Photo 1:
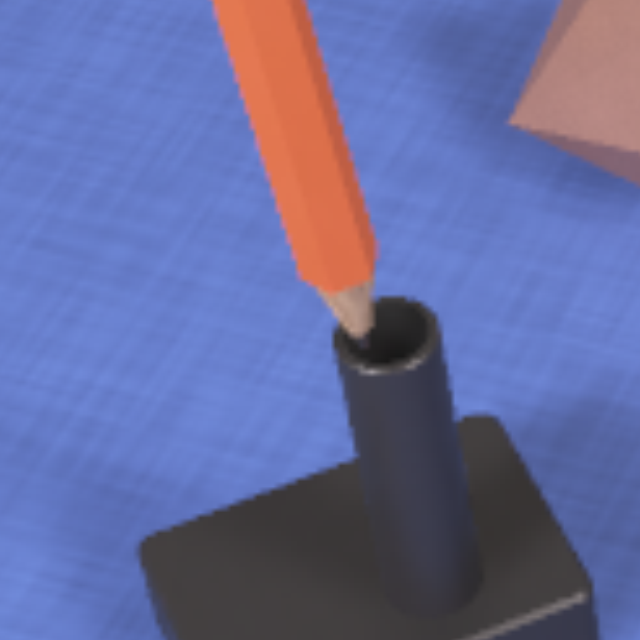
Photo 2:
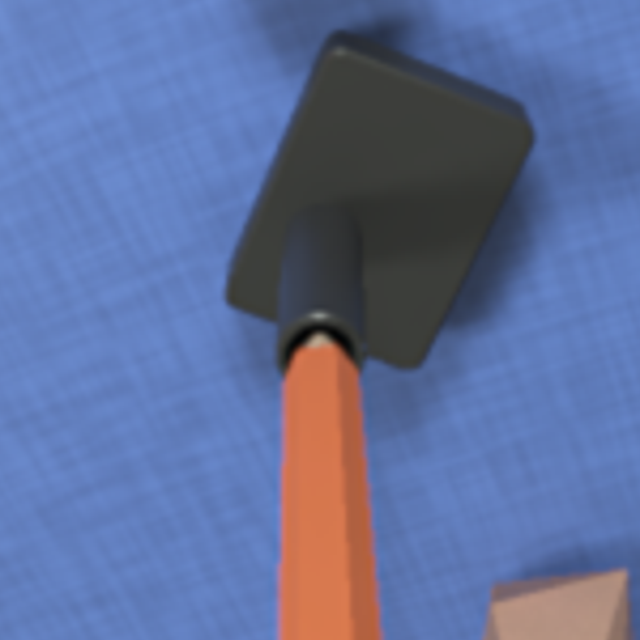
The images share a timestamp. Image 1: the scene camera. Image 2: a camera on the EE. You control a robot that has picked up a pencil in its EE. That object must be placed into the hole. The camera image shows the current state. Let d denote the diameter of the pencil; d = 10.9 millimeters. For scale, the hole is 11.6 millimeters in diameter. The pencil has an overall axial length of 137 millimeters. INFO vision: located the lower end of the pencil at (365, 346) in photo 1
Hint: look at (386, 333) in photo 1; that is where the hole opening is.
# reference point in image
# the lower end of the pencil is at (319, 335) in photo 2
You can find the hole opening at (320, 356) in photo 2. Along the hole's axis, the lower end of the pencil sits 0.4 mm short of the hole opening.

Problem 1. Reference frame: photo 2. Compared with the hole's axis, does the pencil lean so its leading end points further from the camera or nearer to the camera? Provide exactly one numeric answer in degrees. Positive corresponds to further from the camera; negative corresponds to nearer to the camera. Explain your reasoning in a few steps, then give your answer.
If it were straight, the pencil would be seen about 24° from end-on
It's seen about 20° from end-on
Its back end leans 24 - 20 = 4° nearer to the camera, so its leading end points further from the camera
Answer: 4
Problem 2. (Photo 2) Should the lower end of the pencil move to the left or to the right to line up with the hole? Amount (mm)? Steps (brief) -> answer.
Leading end at (319, 335), hole at (320, 356)
Gap along the axis ≈ 0.4 mm
Pushed straight in, it lands at (319, 334)
Its miss has a component of 0.9 px to the left
Scale that way ≈ 6.35 px/mm
Offset = 0.9 / 6.35 = 0.1 mm
Answer: right, 0.1 mm
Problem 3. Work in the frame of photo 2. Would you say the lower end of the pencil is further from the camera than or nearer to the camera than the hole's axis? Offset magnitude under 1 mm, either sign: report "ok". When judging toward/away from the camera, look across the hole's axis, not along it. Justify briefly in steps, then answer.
Photo 2: leading end at (319, 335), hole at (320, 356)
Photo 1: leading end at (365, 346), hole at (386, 333)
Let g be the gap along the axis, d the offset away from photo 2's camera, and s the offset to the right in photo 2
s ≈ -0.1 mm
In photo 2 it looks -3.3 mm out along the axis: 0.43 g + 0.9 d = -3.3
In photo 1 it looks -1.3 mm out along the axis: 0.69 g + 0.41 d + 0.6 s = -1.3
Solving: g = 0.5 mm, d = -3.9 mm
Answer: nearer
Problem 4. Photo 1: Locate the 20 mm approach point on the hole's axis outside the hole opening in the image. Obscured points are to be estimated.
(367, 231)
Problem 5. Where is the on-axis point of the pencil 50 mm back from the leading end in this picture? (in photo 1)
(287, 93)
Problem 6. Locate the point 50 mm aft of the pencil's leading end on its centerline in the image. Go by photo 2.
(324, 470)
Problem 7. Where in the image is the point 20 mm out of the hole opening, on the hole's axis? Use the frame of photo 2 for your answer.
(319, 413)
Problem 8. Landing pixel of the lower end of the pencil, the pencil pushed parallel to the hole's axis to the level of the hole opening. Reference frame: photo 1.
(365, 349)
